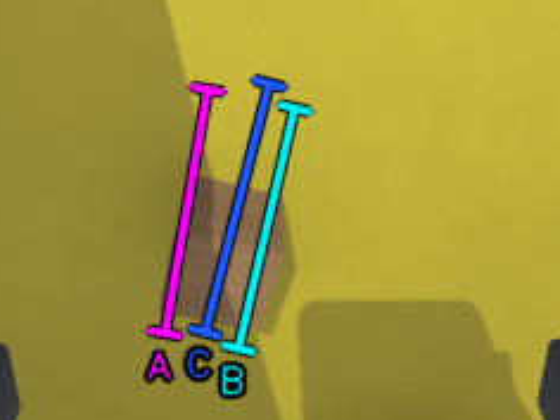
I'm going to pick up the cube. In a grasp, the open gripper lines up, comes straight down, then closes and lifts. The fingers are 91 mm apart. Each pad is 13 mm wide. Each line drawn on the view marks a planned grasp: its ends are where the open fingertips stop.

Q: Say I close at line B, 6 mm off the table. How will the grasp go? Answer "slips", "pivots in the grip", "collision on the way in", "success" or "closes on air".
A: success
